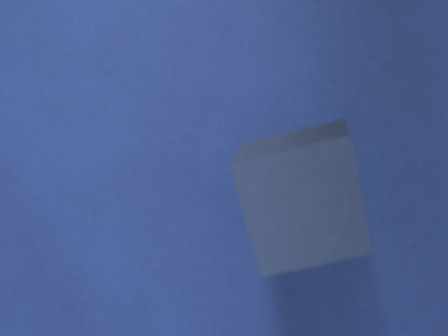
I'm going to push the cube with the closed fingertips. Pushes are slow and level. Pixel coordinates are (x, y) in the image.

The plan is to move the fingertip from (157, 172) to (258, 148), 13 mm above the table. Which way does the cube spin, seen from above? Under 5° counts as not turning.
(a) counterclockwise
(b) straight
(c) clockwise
c
